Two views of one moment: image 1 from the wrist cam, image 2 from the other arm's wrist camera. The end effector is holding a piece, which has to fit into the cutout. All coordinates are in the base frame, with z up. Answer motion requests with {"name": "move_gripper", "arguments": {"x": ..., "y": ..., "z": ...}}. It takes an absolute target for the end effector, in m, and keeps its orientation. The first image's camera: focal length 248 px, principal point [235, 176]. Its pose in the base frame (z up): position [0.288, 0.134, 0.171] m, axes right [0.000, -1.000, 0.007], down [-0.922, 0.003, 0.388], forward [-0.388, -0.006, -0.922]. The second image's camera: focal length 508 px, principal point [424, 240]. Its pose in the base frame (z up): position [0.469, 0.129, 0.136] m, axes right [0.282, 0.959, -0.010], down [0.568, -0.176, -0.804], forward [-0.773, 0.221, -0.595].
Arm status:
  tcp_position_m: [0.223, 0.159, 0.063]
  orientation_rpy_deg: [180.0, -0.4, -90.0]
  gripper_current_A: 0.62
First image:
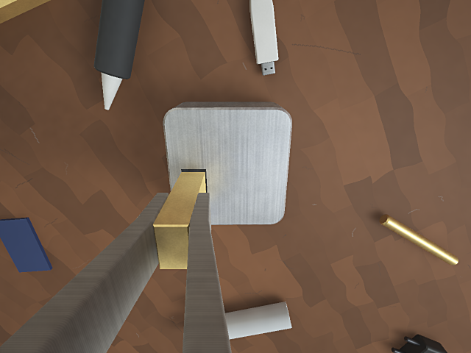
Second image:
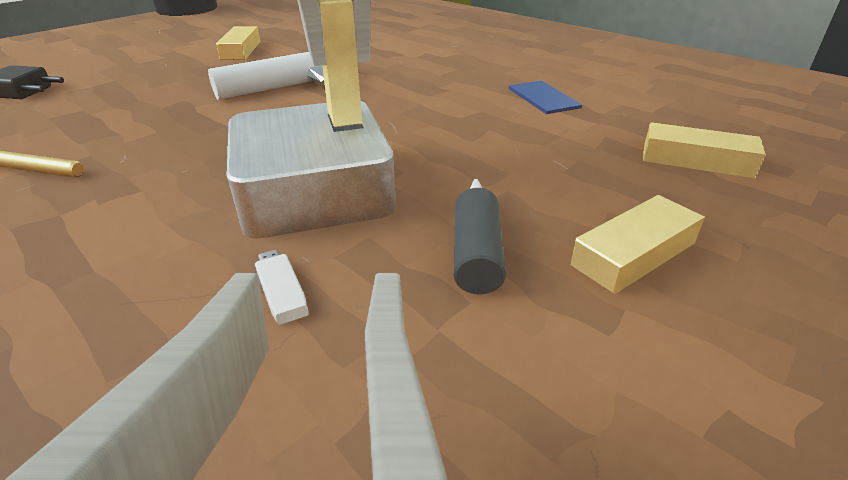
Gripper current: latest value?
0.62 A
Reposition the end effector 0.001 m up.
{"name": "move_gripper", "arguments": {"x": 0.223, "y": 0.159, "z": 0.064}}
